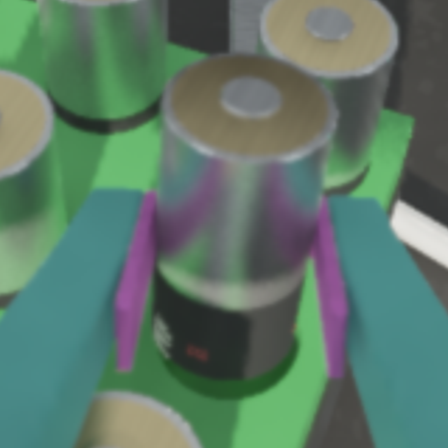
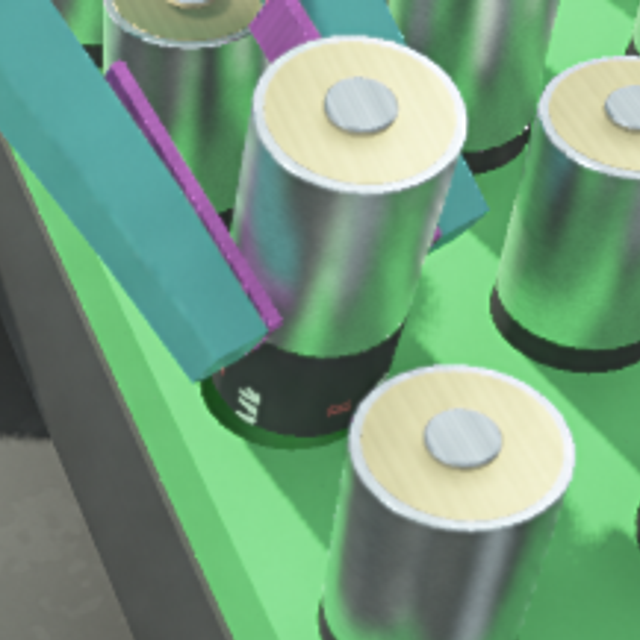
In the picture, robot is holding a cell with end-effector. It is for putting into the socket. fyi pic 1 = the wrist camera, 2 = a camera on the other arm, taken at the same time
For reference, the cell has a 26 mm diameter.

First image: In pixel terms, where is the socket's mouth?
[228, 333]

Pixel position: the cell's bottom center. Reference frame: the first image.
[223, 321]

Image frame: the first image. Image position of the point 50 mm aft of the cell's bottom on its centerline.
[250, 102]

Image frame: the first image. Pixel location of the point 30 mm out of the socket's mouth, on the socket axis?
[237, 233]

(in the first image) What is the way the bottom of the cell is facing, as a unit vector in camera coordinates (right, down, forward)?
[-0.09, 0.76, 0.64]

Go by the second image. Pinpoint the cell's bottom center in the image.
[297, 366]

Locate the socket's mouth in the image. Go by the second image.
[288, 383]

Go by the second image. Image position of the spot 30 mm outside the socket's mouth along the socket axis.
[307, 225]

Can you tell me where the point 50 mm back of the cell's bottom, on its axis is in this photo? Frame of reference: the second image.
[359, 110]

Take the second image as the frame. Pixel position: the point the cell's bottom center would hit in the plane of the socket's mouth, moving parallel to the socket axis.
[295, 381]

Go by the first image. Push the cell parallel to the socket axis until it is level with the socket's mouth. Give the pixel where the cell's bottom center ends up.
[222, 331]

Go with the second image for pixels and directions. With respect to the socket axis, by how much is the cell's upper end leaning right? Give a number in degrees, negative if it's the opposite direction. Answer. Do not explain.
4

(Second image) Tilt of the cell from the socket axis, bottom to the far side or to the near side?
Far side

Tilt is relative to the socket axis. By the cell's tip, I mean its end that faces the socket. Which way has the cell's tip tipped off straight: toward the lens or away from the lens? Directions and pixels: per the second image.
Away from the lens, by 7°.
